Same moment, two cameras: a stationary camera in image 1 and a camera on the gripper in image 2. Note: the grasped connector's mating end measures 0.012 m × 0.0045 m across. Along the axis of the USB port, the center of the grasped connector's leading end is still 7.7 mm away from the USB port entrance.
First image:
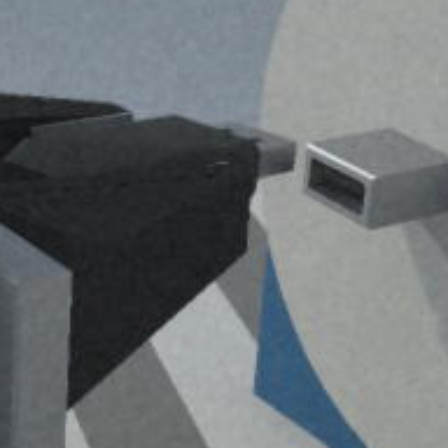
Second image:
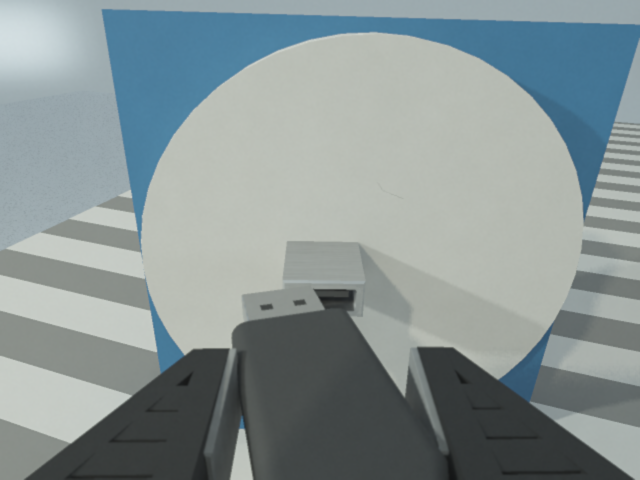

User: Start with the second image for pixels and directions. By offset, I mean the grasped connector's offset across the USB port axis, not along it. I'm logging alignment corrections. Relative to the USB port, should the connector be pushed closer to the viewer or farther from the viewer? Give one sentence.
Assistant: It should be pushed farther from the viewer.
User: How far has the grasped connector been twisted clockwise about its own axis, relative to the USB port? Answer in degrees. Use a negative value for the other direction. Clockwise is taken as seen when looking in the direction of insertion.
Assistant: -1
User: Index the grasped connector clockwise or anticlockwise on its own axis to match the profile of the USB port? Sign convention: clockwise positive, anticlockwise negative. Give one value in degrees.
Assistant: 1
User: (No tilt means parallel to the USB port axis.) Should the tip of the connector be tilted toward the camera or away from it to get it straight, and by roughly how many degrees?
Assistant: Toward the camera, 6°
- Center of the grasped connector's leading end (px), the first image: x=263, y=145
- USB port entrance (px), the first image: x=336, y=186
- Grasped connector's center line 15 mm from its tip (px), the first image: x=197, y=159
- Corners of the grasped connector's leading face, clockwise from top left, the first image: x=233, y=120, x=298, y=141, x=294, y=171, x=229, y=149
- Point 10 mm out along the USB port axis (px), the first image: x=282, y=197
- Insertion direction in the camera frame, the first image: [0.75, -0.13, 0.65]
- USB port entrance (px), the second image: x=323, y=299
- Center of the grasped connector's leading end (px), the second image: x=277, y=301
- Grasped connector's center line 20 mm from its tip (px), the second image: x=305, y=370
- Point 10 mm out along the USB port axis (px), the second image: x=324, y=332
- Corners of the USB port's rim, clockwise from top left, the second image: x=290, y=288, x=356, y=289, x=355, y=311, x=290, y=310
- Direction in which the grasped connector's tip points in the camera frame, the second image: [-0.27, -0.34, 0.90]
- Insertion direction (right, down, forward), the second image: [-0.01, -0.44, 0.90]
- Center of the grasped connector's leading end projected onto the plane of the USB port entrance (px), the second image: x=280, y=277
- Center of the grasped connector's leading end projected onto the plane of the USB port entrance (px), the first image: x=304, y=138
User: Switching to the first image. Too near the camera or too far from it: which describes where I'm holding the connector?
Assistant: Too far from it.
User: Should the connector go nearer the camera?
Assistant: Yes
